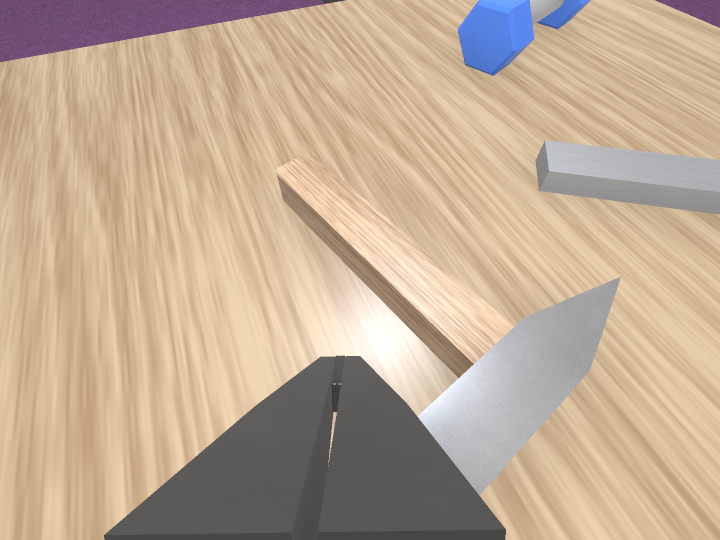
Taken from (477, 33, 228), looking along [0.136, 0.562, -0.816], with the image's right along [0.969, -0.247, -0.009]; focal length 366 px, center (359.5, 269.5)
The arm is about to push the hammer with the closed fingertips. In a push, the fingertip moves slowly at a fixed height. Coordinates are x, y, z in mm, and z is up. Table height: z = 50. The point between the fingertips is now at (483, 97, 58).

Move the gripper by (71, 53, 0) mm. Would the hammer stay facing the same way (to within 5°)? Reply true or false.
false
